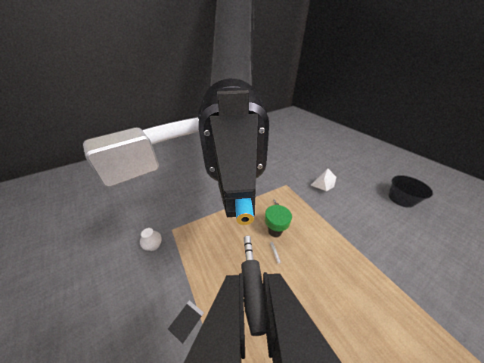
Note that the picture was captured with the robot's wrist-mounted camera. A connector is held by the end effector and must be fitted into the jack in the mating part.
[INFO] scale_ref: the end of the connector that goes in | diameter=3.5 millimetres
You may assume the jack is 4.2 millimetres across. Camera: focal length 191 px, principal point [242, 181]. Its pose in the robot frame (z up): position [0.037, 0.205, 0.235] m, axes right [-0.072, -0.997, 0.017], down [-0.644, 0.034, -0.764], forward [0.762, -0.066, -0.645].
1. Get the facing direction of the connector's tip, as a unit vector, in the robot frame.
[1.00, 0.01, -0.02]
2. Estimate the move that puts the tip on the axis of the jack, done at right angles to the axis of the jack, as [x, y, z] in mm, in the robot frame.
[0.0, 0.0, 0.0]
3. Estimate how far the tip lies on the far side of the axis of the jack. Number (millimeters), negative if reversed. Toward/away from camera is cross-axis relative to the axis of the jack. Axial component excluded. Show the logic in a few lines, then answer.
Tip at [247, 236], jack at [245, 219]
Gap along the axis ≈ 11.1 mm
Pushed straight in, it lands at [245, 219]
Its miss has a component of 0.0 px farther from the camera
Scale that way ≈ 1.21 px/mm
Offset = 0.0 / 1.21 = 0.0 mm
Answer: 0.0
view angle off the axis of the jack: 50°
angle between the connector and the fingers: 7°
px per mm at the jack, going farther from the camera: 1.2
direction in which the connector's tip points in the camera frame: [-0.08, -0.63, 0.77]
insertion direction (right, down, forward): [-0.07, -0.63, 0.77]
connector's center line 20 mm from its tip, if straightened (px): [251, 278]
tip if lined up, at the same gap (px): [247, 236]
